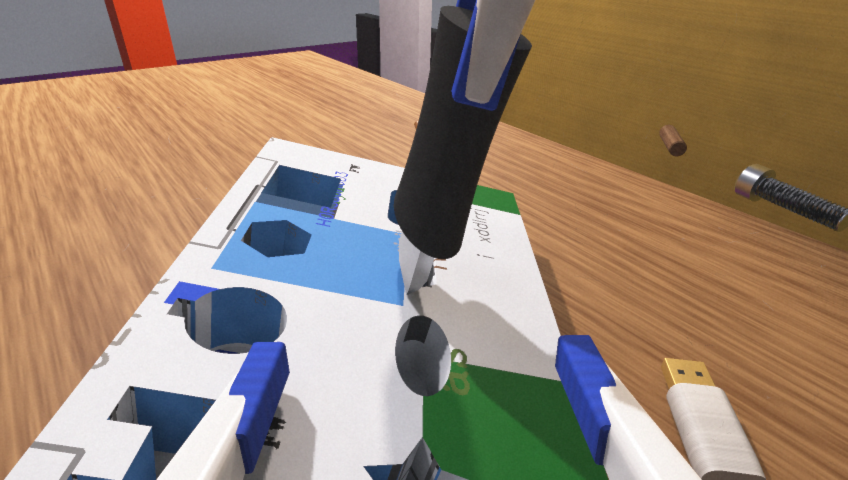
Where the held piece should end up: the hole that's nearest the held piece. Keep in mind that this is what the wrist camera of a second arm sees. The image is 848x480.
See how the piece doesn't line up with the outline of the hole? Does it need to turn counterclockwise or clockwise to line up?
clockwise
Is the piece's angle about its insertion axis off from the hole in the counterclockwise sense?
Yes.
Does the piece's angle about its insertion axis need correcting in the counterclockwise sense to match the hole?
No.
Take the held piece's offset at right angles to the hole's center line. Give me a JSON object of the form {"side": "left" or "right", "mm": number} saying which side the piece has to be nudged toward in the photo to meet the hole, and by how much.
{"side": "right", "mm": 3}
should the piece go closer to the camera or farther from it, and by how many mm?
farther from the camera, 8 mm
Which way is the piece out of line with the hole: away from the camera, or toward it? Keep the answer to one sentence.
It is out of line toward the camera.
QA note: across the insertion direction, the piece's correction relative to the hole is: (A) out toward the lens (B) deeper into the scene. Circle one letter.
B
